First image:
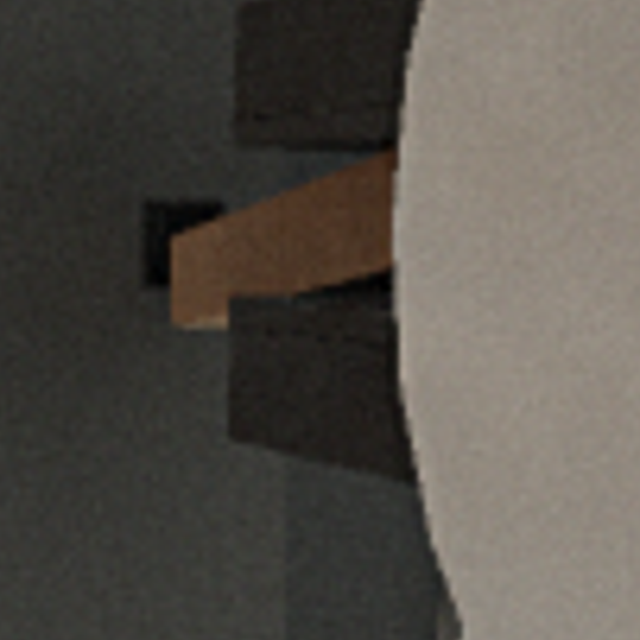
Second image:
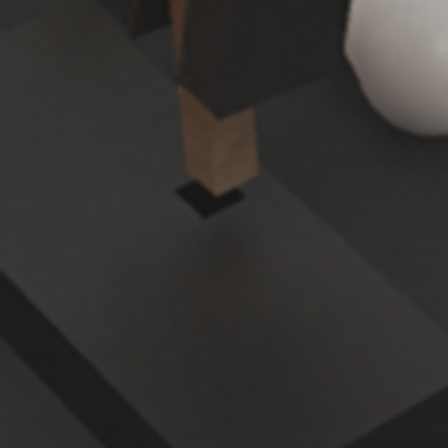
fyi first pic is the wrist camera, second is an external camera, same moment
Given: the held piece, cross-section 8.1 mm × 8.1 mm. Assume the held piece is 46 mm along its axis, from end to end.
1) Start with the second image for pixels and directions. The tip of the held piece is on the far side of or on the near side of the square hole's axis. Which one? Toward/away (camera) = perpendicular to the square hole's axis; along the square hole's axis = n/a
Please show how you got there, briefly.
The second image: tip at [222, 172], square hole at [210, 193]
The first image: tip at [212, 283], square hole at [183, 244]
Let g be the gap along the axis, d the offset away from the second image's camera, and s the offset to the right in the second image
s ≈ 2.0 mm
In the second image it looks 3.2 mm out along the axis: 0.72 g + 0.7 d = 3.2
In the first image it looks 3.8 mm across the axis (down is positive): -0.76 d + 0.65 s = 3.8
Solving: g = 7.6 mm, d = -3.3 mm
Answer: near side
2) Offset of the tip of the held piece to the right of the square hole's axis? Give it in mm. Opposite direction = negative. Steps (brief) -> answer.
Tip at [222, 172], square hole at [210, 193]
Gap along the axis ≈ 7.7 mm
Pushed straight in, it lands at [223, 207]
Its miss has a component of 12.9 px right
Scale that way ≈ 6.3 px/mm
Offset = 12.9 / 6.3 = 2.0 mm
Answer: 2.0
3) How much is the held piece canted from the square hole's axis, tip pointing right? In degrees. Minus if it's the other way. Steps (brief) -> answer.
Tip at [222, 172]
10 mm back along its center line: [218, 122]
If it were straight, that would be at [221, 126]
The difference has a component of 3.6 px left
At about 6.45 px/mm, that's 3.6 / 6.45 = 0.6 mm
Its back end leans asin(0.6 / 10) = 3° that way, so its tip points right
Answer: 3
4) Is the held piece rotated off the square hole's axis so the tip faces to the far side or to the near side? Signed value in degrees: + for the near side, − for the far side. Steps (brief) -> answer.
If it were straight, the held piece would be seen about 46° from end-on
It's seen about 52° from end-on
Its back end leans 52 - 46 = 6° to the far side, so its tip points to the near side
Answer: 6
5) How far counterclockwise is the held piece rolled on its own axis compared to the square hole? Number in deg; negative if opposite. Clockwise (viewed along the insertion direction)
0
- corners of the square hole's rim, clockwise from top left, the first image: [141, 198], [224, 201], [224, 288], [141, 288]
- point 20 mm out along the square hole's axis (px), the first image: [269, 235]
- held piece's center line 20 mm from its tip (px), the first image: [307, 252]
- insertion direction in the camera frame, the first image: [-0.46, 0.04, 0.88]
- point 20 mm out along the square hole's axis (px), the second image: [208, 101]
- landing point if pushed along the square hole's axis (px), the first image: [181, 284]
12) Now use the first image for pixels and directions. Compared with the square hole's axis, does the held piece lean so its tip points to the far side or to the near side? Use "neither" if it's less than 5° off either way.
neither
